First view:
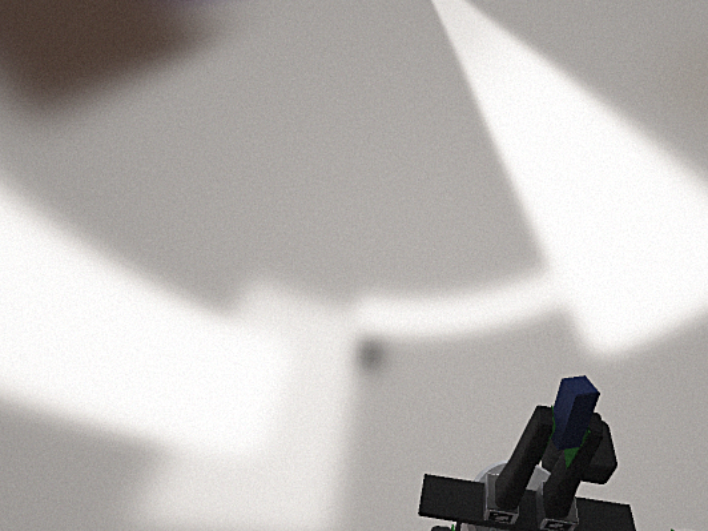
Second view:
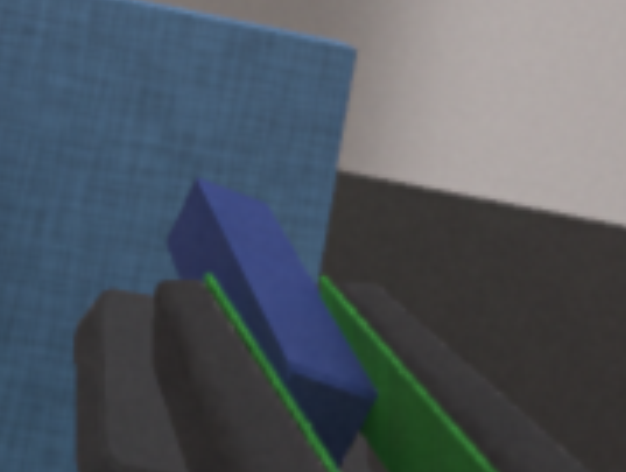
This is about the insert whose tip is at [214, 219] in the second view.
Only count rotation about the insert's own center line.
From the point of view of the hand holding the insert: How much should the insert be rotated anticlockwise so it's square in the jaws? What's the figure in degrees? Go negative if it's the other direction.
+20

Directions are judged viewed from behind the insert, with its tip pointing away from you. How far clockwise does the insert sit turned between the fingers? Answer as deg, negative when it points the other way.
+20

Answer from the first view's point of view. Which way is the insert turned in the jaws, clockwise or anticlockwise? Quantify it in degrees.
anticlockwise, 20 degrees
